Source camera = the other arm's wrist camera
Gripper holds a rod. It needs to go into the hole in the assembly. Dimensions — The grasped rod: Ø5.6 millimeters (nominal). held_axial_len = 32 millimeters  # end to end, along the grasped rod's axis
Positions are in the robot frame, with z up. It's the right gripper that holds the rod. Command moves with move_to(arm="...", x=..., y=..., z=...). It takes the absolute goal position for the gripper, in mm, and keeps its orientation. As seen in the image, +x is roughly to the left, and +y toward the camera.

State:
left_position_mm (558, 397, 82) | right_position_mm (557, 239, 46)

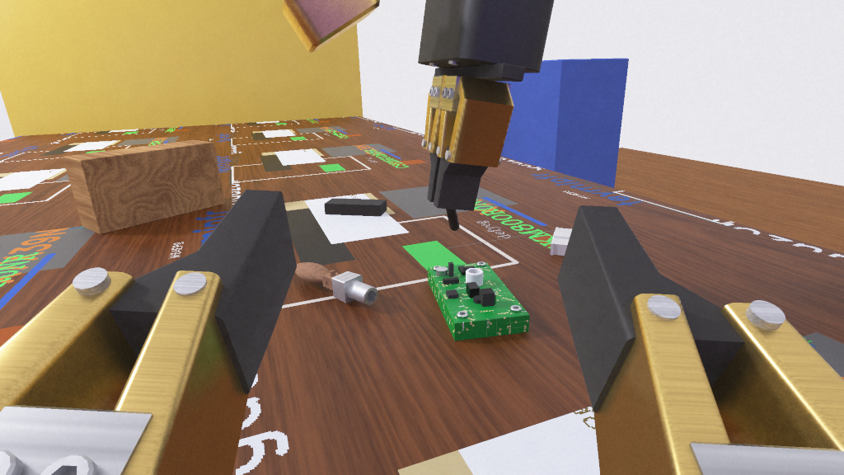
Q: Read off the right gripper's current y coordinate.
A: 239
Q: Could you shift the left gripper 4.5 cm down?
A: move_to(arm="left", x=558, y=397, z=37)
